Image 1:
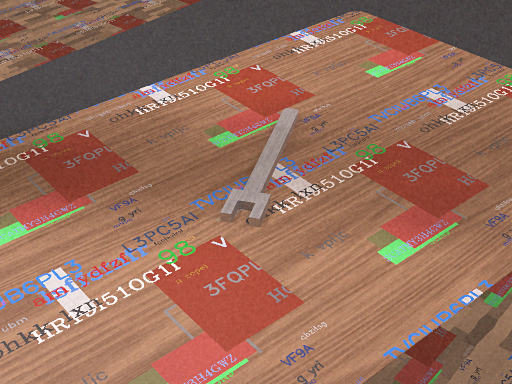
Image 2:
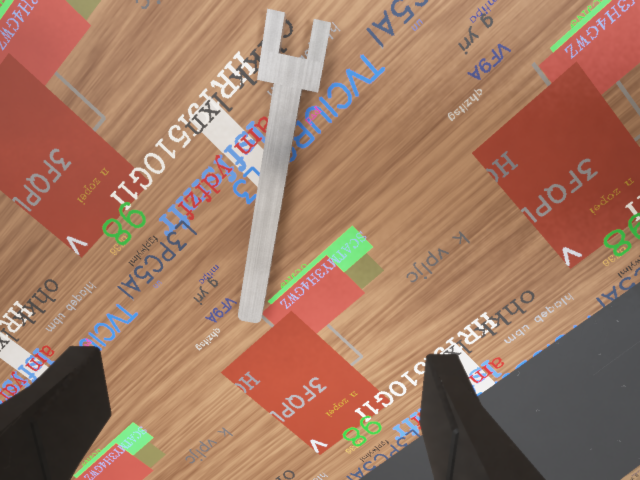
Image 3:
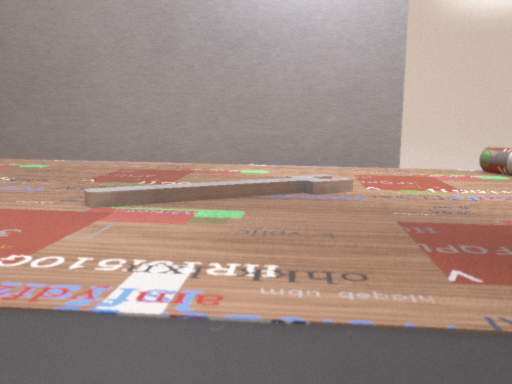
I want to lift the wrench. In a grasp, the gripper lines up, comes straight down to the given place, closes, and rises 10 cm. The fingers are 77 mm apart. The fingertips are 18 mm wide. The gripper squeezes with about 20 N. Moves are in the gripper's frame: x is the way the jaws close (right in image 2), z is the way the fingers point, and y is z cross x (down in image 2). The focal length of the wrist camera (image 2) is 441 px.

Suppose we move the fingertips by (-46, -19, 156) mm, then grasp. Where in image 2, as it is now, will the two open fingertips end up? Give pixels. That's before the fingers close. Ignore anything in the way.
(152, 178) and (288, 180)

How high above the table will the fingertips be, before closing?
11 mm

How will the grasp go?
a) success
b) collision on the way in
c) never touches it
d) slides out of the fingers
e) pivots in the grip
c

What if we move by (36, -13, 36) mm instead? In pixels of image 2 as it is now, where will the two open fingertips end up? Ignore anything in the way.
(270, 277) and (519, 282)

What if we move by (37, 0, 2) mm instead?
(260, 379) and (572, 386)
